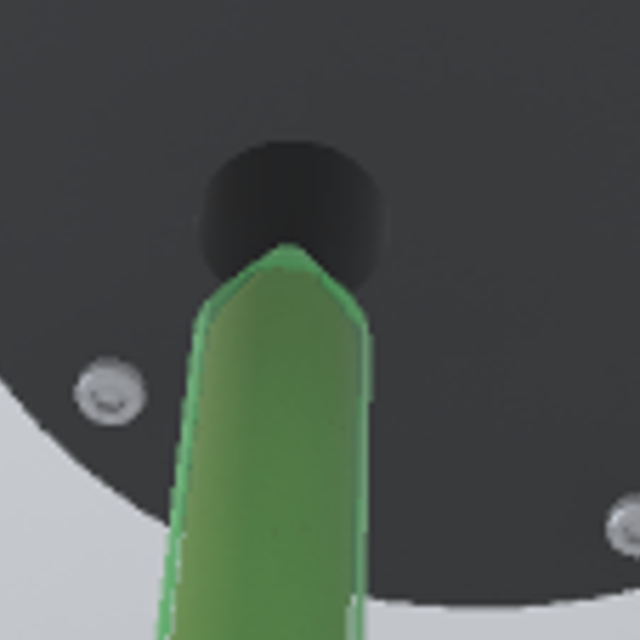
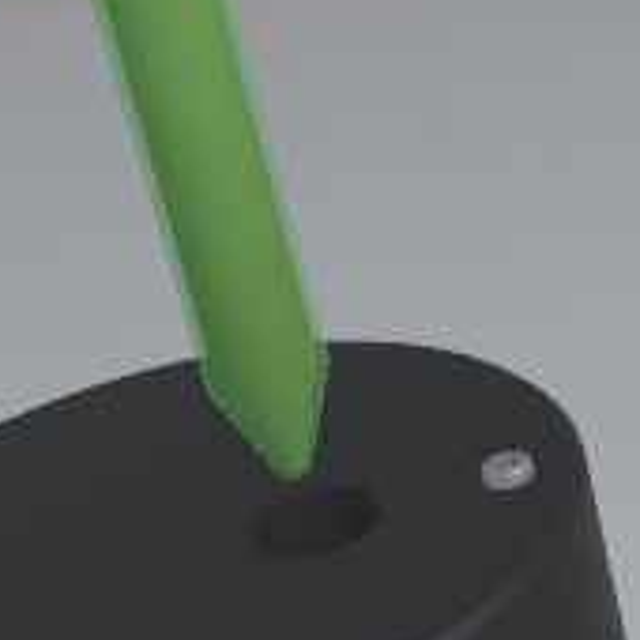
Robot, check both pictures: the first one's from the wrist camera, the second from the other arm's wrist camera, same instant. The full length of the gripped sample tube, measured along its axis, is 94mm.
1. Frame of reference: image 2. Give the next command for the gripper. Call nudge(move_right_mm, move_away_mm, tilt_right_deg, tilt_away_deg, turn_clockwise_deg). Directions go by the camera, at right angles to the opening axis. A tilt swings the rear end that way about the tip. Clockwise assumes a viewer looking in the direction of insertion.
nudge(0.3, 0.4, 0, 0, 0)
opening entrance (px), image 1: (292, 227)
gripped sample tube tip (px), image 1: (287, 263)
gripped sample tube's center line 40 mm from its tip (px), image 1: (262, 602)
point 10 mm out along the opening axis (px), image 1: (287, 297)
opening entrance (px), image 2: (312, 522)
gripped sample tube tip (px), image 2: (295, 471)
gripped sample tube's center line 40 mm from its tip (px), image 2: (190, 99)
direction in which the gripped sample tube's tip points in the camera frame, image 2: [0.22, 0.87, 0.43]
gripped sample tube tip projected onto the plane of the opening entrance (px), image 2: (310, 524)
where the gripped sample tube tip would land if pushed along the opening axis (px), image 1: (291, 221)
